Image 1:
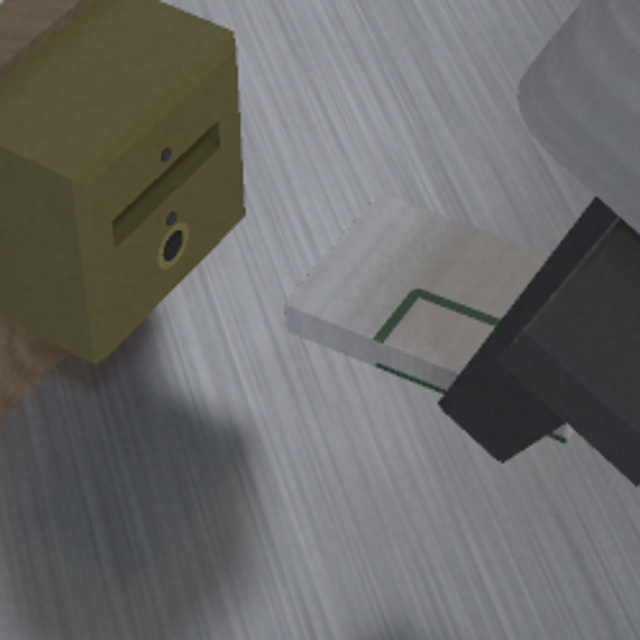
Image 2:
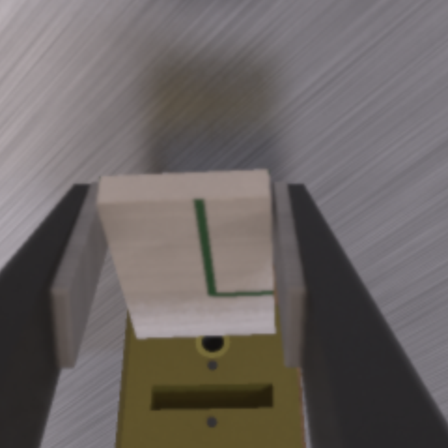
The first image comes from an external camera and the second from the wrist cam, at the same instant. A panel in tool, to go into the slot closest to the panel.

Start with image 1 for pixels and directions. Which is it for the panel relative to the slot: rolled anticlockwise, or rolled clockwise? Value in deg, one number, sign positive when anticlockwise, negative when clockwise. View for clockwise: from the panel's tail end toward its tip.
0
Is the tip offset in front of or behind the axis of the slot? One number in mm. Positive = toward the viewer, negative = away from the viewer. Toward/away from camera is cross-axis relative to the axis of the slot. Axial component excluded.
0.0
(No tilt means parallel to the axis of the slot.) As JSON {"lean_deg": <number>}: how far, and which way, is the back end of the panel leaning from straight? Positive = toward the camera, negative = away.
{"lean_deg": 2}
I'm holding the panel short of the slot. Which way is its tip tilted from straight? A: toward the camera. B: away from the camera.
B
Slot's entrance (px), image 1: (167, 183)
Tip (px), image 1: (332, 259)
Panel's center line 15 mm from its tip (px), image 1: (432, 297)
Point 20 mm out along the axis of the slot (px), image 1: (287, 239)
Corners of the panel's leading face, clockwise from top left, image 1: (378, 192), (379, 219), (285, 330), (282, 303)
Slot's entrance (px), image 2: (212, 396)
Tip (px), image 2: (206, 323)
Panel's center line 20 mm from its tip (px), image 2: (196, 262)
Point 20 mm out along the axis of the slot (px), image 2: (207, 344)
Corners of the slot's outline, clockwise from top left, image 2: (151, 385), (272, 383), (273, 407), (150, 410)
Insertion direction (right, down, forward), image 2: [0.01, 0.68, 0.73]
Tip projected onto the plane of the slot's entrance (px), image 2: (212, 396)
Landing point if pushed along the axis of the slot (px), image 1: (167, 183)
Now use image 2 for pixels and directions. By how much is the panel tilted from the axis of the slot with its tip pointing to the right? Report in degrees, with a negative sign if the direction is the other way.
2
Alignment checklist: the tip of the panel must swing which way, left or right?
left
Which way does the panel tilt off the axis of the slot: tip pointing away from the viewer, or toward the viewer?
Away
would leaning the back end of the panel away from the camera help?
yes
